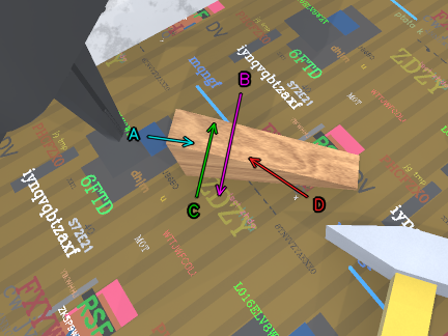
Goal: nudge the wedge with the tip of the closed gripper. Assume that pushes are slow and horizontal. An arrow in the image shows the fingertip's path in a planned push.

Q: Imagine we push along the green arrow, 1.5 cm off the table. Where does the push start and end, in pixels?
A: From [196, 196] to [214, 124]

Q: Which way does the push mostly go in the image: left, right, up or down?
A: up

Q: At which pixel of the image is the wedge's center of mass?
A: [245, 154]

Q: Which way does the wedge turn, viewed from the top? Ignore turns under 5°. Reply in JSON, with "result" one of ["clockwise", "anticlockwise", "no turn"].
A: {"result": "clockwise"}
